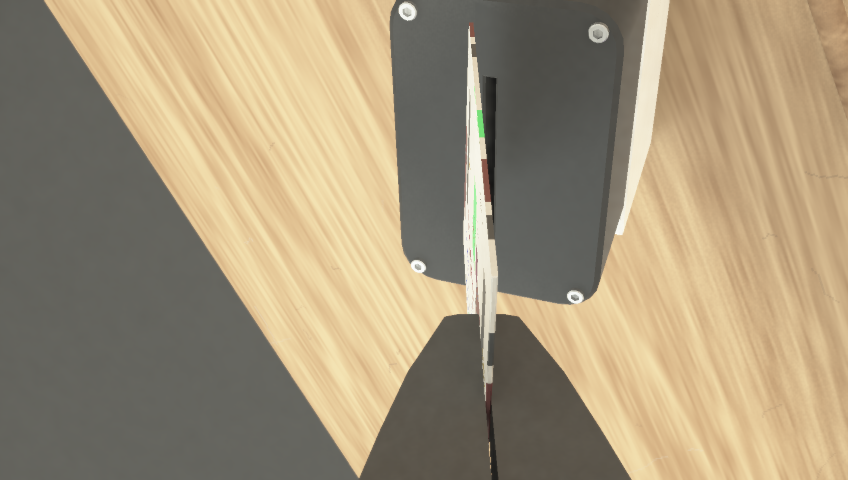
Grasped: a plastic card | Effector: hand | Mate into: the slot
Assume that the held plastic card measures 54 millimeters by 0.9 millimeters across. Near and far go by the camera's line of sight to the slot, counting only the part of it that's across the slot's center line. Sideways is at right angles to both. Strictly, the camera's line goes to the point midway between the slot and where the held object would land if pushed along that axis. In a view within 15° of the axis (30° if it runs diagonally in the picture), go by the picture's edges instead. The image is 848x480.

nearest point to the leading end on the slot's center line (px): (473, 209)
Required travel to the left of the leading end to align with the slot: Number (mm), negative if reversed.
-9.4
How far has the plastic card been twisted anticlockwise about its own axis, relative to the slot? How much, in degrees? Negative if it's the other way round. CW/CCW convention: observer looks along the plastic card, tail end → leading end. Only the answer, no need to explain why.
-1.3
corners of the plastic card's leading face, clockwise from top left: (468, 28), (473, 28), (467, 231), (463, 231)
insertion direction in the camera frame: [0.33, -0.57, 0.75]
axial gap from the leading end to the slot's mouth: 12.5 mm
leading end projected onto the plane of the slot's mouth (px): (483, 110)
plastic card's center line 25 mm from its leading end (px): (472, 197)
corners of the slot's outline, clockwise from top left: (485, 77), (495, 79), (492, 271), (483, 269)
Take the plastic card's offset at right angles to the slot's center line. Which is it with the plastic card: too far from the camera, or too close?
Too close to the camera, 16.9 mm.
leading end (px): (467, 137)
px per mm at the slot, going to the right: 4.1
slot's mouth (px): (488, 181)
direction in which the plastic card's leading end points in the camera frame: [0.00, -0.58, 0.81]
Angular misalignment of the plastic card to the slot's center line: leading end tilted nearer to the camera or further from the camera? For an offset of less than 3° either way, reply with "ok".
further
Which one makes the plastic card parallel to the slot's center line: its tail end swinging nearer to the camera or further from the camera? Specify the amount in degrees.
further, 9.4°
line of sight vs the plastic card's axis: 29.2°
